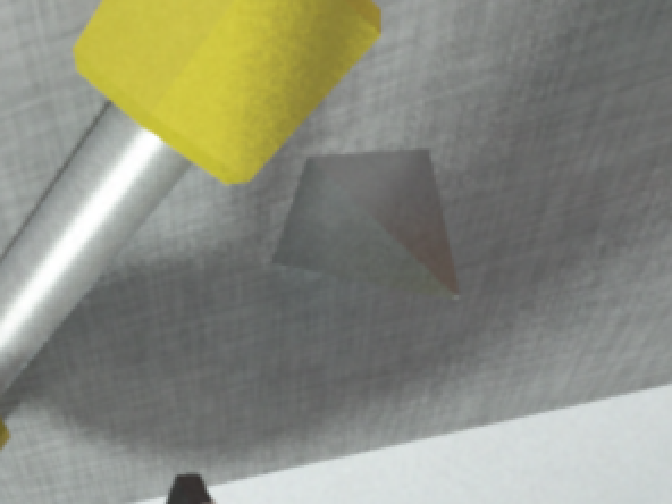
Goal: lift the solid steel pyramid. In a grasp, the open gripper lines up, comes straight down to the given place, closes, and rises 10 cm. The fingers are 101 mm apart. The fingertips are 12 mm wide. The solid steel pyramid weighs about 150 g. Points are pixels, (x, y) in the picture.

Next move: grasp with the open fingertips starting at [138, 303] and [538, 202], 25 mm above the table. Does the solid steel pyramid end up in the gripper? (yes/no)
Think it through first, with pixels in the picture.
Way in: clear.
The fingers overlap it by 25 mm from their tips.
Width at the pads: 17 mm
Once gripped, the pads press on it about 20° from head-on.
Weight: about 150 g
Center of mass: [368, 228], 3 mm horizontally from the middle of where it's gripped
The pads can hold that.
Answer: yes
